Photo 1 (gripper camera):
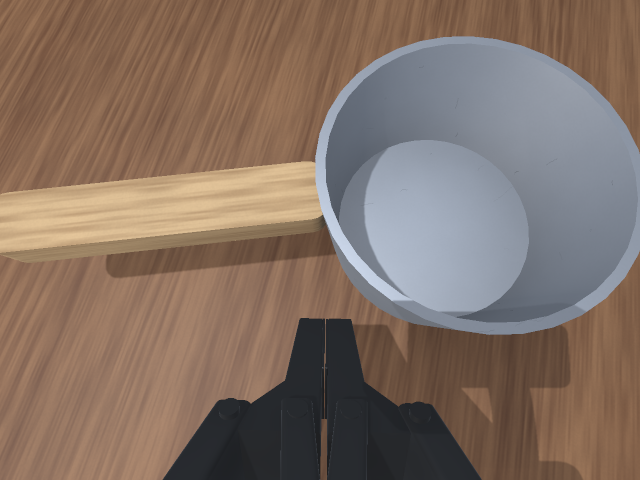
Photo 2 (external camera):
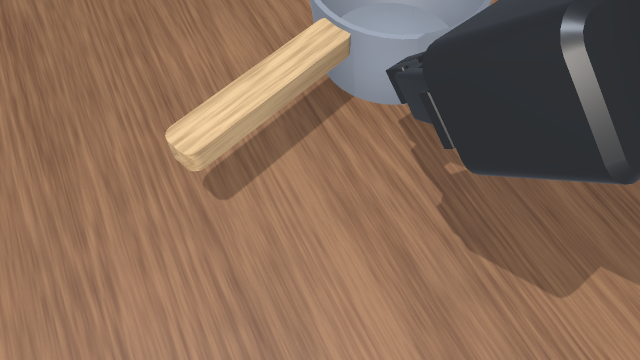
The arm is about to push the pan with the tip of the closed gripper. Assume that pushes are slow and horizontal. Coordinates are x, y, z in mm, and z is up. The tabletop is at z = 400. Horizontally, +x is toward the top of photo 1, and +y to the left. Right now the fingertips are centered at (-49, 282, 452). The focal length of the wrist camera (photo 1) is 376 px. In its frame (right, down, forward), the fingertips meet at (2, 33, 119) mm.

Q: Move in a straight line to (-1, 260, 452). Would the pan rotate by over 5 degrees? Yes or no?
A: Yes

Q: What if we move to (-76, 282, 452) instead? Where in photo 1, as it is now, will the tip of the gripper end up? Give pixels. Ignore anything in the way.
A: (325, 436)

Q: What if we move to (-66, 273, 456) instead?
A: (355, 400)

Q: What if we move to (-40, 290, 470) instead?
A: (297, 305)
